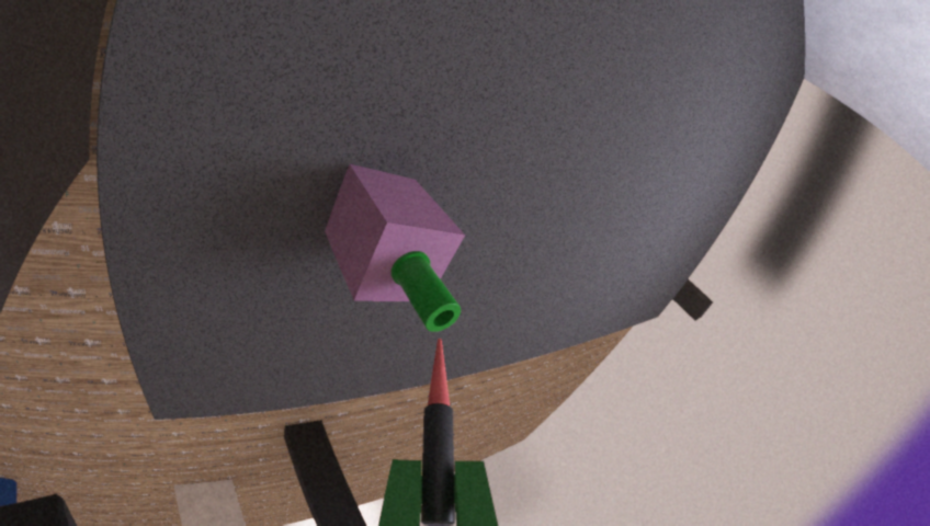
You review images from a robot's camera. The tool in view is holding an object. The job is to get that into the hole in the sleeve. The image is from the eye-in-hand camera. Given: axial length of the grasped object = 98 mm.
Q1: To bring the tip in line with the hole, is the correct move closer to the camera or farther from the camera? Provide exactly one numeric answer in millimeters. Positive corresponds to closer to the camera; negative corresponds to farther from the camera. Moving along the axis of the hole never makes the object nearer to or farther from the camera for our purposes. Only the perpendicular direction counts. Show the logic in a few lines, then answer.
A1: Tip at (439, 339), hole at (443, 318)
Gap along the axis ≈ 7.9 mm
Pushed straight in, it lands at (432, 329)
Its miss has a component of 3.3 px farther from the camera
Scale that way ≈ 0.94 px/mm
Offset = 3.3 / 0.94 = 3.5 mm
So: 3.5
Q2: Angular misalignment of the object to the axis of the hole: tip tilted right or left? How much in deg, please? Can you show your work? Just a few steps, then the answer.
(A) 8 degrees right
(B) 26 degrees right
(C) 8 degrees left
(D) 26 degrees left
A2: Tip at (439, 339)
50 mm back along its center line: (438, 424)
If it were straight, that would be at (488, 414)
The difference has a component of 46.4 px left
At about 2.09 px/mm, that's 46.4 / 2.09 = 22.2 mm
Its rear end leans asin(22.2 / 50) = 26° that way, so its tip points right
So: B
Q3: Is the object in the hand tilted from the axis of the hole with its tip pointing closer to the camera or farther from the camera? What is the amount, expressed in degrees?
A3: 12 degrees farther
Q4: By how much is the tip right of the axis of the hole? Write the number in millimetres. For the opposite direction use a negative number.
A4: -8.4
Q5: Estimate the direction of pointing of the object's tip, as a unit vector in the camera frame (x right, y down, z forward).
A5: [-0.03, -0.66, 0.75]
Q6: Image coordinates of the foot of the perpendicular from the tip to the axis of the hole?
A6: (450, 328)
